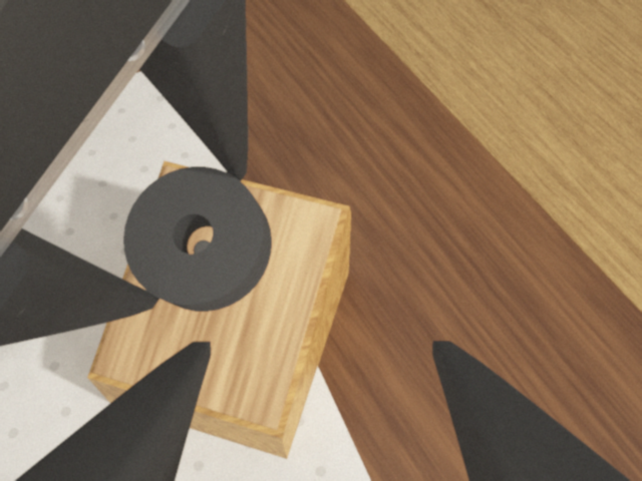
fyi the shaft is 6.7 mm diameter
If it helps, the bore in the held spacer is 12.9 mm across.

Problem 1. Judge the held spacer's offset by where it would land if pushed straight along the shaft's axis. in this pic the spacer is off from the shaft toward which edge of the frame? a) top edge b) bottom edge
a
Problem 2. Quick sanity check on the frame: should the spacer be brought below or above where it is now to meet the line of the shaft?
Below
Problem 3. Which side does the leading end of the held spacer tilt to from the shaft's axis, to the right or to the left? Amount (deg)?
0 degrees
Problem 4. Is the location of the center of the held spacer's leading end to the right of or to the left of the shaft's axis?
right
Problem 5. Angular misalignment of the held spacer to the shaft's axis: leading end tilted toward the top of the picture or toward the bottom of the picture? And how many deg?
0 degrees
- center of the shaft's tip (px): [202, 249]
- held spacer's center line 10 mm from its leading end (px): [197, 238]
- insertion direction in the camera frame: [0.11, 0.23, 0.97]
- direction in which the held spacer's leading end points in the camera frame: [0.11, 0.23, 0.97]
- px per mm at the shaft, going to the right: 2.9
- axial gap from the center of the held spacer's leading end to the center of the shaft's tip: 1.1 mm
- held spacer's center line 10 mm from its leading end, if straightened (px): [197, 238]
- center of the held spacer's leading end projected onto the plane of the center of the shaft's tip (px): [207, 246]
